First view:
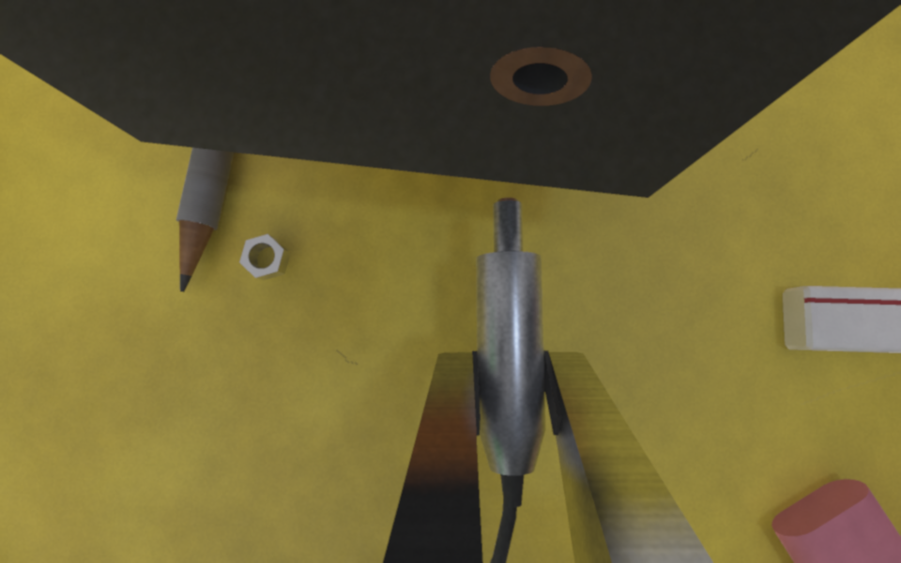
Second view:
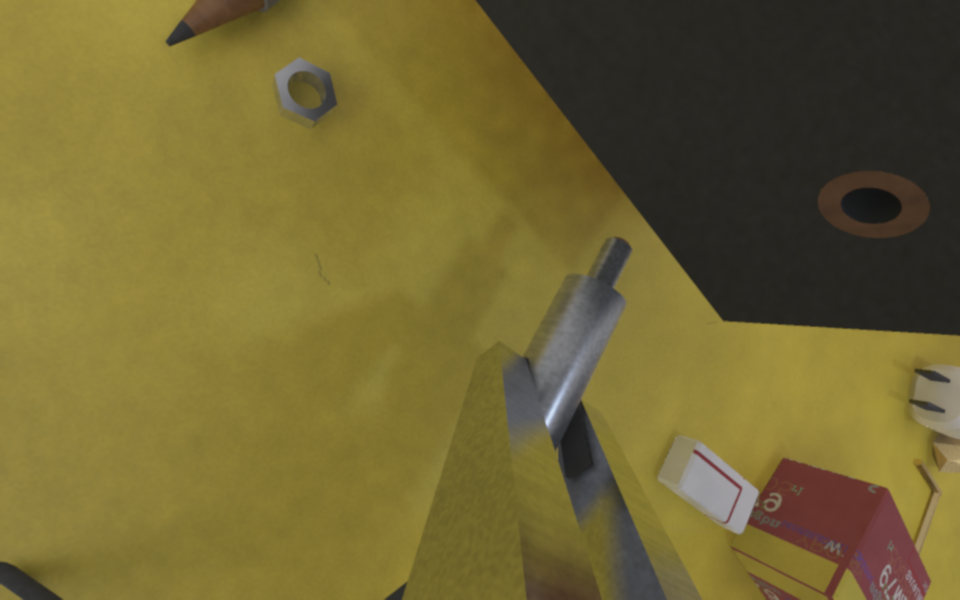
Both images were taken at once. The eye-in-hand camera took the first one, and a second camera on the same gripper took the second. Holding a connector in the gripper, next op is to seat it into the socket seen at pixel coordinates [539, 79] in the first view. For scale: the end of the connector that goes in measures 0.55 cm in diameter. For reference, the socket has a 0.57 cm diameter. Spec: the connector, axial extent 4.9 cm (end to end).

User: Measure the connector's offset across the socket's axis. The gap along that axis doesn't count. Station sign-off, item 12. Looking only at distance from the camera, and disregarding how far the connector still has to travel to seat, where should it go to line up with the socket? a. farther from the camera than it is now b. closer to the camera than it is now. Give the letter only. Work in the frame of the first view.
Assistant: b
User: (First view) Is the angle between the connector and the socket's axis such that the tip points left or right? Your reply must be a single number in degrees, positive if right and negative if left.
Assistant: -7
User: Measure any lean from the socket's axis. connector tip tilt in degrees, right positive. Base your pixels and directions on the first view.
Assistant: -7
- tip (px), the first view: (507, 200)
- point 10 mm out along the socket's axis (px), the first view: (530, 171)
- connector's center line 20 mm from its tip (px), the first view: (509, 305)
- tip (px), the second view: (620, 242)
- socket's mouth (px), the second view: (870, 206)
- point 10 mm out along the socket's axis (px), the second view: (837, 272)
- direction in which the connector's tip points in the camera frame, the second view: [0.48, -0.84, 0.23]
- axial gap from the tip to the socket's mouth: 0.4 mm
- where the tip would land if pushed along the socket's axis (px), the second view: (621, 241)
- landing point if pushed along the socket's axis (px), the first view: (507, 198)
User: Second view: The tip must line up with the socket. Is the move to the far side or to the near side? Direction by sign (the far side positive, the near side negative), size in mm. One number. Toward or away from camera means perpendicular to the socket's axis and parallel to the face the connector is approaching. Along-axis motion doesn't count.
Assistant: -29.9
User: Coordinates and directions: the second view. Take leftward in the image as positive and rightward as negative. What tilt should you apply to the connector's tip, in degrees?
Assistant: -5°
